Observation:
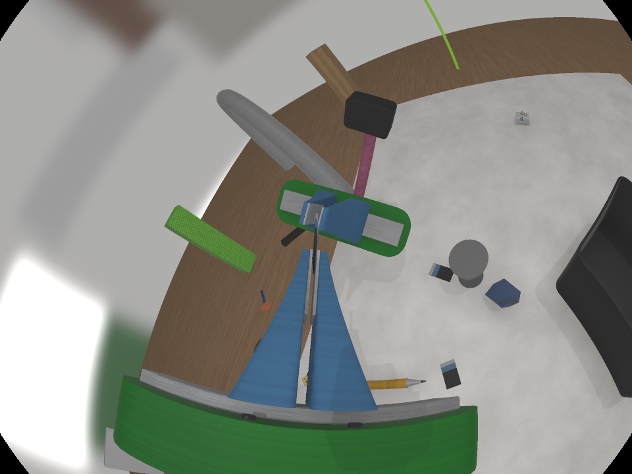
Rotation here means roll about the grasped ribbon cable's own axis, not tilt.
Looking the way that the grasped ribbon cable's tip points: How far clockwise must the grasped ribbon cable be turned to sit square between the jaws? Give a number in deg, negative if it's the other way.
6

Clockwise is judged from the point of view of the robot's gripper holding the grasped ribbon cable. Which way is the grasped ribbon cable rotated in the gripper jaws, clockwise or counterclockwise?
counterclockwise
